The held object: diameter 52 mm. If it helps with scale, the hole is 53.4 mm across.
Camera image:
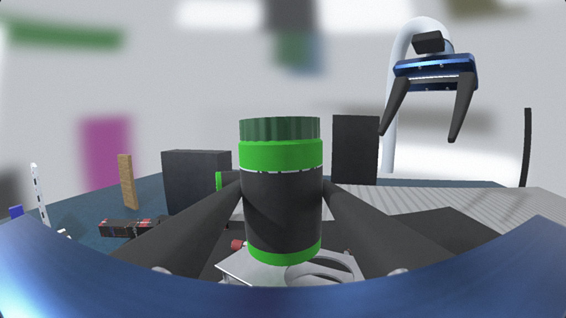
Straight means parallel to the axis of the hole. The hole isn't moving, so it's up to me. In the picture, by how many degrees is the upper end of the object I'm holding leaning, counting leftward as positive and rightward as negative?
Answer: 1.9°
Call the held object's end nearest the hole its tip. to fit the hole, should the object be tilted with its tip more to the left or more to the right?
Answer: left
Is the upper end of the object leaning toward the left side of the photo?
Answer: Yes
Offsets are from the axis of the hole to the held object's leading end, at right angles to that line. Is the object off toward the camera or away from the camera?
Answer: away from the camera
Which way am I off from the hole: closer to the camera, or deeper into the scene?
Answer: Deeper into the scene.
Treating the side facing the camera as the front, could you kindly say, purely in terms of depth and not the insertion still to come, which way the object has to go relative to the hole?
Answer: Toward the front
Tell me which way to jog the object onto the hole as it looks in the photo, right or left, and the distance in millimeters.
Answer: Right, 27.1 millimeters
